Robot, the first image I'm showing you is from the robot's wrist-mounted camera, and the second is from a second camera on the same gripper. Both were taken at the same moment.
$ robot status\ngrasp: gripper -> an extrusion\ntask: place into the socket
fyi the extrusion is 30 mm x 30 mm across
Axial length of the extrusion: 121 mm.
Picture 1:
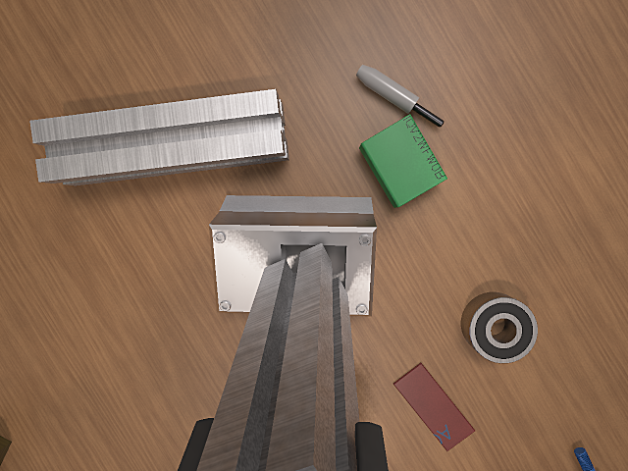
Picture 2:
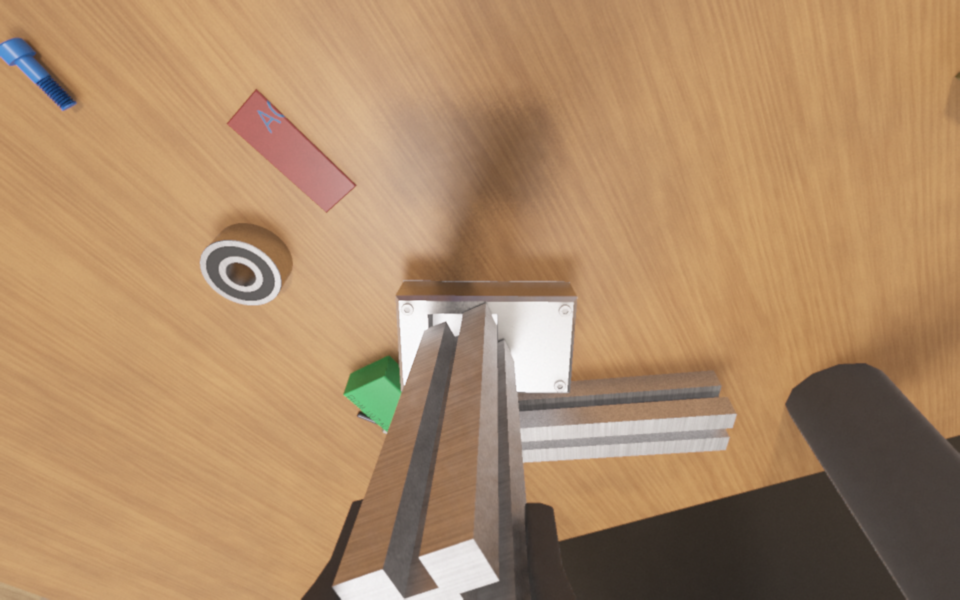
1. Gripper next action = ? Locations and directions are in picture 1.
Roll the extrusion 26 deg clockwise, as seen from its tail end. Shift the extrusion 2.9 mm right and 2.5 mm closer to the camera. Then guide it straight in.
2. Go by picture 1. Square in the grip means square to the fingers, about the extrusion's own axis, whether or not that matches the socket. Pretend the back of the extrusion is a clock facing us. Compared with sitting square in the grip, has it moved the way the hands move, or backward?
It has moved backward, 26°.
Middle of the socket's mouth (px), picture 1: (313, 274)
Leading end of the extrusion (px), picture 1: (306, 281)
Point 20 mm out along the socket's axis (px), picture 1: (311, 294)
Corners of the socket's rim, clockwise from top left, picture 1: (280, 244), (346, 245), (344, 303), (282, 302)
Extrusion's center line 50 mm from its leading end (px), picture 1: (300, 342)
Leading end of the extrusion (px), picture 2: (469, 345)
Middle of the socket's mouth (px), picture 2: (462, 346)
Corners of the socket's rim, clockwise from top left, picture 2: (427, 314), (498, 314), (497, 377), (429, 377)
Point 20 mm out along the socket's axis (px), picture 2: (460, 367)
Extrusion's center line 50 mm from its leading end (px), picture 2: (461, 409)
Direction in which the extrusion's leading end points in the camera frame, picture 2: [0.03, -0.35, 0.94]
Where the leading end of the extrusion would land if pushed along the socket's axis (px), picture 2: (469, 342)
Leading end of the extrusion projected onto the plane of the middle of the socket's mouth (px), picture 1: (307, 278)
